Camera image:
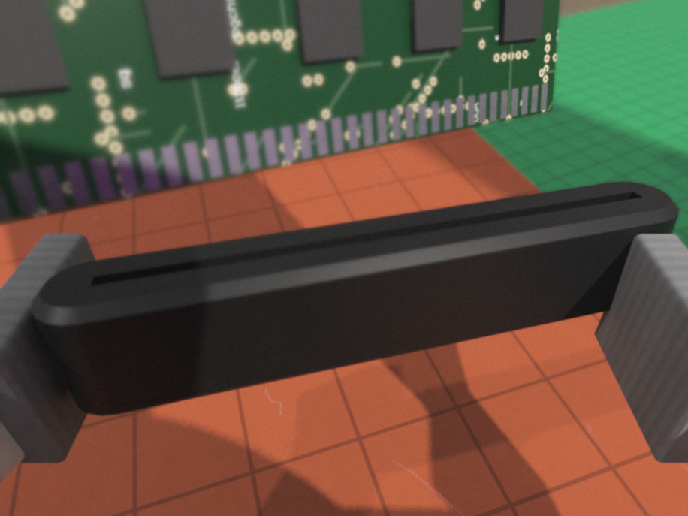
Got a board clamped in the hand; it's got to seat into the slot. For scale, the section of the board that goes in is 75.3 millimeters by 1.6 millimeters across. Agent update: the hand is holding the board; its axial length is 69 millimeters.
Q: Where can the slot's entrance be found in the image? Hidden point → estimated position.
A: (395, 232)

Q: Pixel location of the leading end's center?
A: (322, 157)

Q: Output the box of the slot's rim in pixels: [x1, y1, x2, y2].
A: [101, 192, 636, 284]

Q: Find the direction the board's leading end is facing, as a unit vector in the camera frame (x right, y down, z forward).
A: [0.08, 0.91, 0.40]

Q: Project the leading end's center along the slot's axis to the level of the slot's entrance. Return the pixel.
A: (329, 256)

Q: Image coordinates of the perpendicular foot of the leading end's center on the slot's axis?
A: (397, 138)

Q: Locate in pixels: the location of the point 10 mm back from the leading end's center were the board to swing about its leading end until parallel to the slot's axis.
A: (316, 62)

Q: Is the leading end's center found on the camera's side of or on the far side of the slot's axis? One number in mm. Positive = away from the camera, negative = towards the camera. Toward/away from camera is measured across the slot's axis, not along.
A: -5.4

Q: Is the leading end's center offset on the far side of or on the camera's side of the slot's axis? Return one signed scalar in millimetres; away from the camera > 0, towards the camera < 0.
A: -5.4

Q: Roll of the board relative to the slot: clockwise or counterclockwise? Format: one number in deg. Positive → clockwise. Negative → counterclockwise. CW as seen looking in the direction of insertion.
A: -18

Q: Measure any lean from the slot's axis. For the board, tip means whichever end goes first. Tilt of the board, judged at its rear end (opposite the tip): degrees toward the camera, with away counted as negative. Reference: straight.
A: -9°

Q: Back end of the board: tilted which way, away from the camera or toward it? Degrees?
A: Away from the camera, 9°

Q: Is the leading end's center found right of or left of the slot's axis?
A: Left

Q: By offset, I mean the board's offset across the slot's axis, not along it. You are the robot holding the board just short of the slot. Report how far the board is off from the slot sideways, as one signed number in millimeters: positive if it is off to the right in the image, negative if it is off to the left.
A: -8.6 mm

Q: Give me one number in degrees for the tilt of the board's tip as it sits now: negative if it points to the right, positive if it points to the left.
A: -3°
